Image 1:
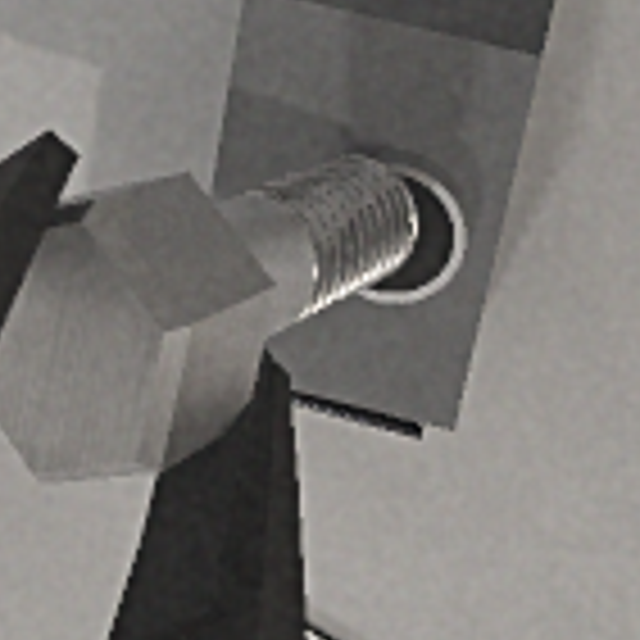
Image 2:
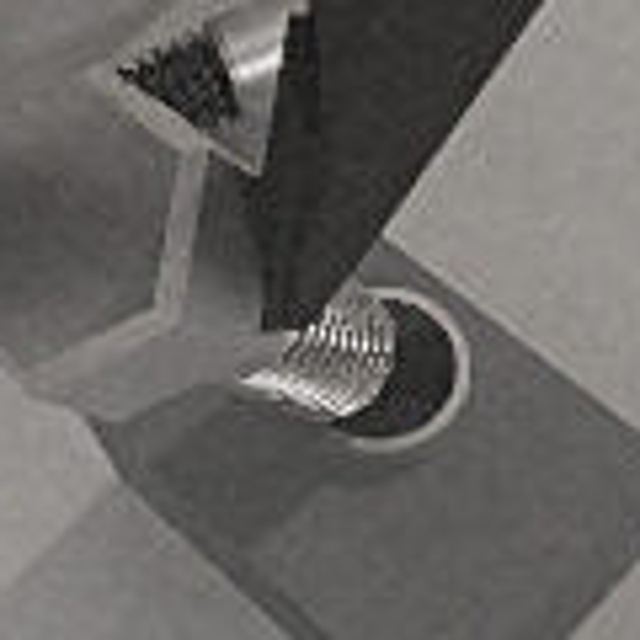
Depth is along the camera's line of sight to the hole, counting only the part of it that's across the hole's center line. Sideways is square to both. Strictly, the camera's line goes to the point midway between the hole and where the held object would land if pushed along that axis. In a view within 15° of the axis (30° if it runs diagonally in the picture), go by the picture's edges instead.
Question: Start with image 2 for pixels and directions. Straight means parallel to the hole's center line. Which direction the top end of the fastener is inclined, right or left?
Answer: It is inclined to the left.

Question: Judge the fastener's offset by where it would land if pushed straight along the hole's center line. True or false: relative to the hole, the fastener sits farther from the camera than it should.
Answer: True

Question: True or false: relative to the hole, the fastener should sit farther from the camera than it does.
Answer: False

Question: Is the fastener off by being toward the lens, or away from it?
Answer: Away from the lens, 1.5 mm.

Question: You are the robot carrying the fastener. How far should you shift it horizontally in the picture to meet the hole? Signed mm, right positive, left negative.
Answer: +6.0 mm

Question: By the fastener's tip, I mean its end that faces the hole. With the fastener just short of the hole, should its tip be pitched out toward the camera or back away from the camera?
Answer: Out toward the camera

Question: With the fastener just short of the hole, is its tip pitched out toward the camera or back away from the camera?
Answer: Back away from the camera

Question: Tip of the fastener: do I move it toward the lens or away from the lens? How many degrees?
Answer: Toward the lens, 8°
